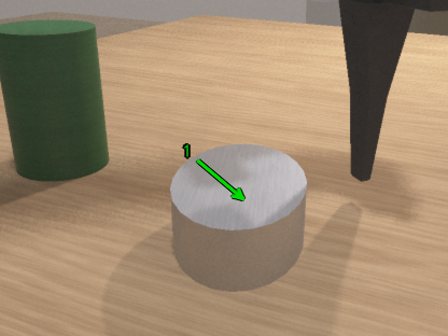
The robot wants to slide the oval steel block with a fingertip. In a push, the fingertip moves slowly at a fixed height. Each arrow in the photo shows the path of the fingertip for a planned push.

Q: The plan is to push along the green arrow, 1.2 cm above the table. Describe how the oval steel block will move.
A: It slides, and turns clockwise by about 10° (seen from above).
